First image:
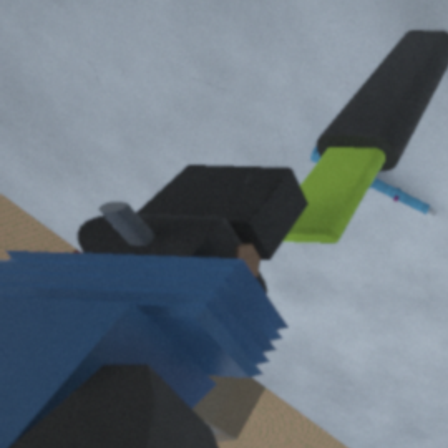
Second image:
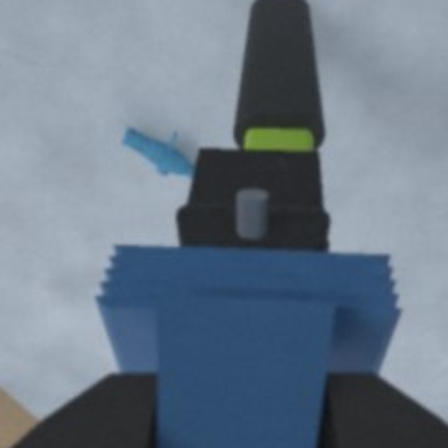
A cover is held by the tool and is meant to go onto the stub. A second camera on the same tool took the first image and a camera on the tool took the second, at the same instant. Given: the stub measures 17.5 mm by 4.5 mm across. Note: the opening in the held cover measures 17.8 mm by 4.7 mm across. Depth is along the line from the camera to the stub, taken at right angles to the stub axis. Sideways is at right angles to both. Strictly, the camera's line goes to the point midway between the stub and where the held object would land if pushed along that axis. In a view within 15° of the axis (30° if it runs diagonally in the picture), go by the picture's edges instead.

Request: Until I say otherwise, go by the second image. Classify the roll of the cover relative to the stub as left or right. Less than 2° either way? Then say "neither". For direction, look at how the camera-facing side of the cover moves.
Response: neither
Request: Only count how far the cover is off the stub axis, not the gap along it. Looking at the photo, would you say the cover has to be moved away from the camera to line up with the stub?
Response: Yes
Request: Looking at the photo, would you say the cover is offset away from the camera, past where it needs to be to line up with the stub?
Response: No
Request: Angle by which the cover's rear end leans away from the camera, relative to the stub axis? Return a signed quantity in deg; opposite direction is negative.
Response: 2
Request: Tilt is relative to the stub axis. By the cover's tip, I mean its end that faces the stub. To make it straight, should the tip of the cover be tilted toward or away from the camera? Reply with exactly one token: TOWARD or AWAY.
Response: AWAY
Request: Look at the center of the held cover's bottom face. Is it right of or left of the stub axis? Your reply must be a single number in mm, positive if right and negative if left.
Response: -4.2
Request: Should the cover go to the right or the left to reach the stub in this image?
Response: The right
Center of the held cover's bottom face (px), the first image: (250, 184)
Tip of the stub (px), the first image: (300, 238)
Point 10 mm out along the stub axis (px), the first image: (282, 265)
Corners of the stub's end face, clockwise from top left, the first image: (267, 233), (330, 235), (333, 243), (271, 241)
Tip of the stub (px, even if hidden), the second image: (278, 230)
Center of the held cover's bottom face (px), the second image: (258, 170)
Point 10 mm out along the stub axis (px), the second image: (277, 261)
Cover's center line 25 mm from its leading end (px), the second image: (252, 260)
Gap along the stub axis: 1.1 mm
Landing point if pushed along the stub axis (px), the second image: (258, 167)
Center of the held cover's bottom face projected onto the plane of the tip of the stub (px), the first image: (253, 181)
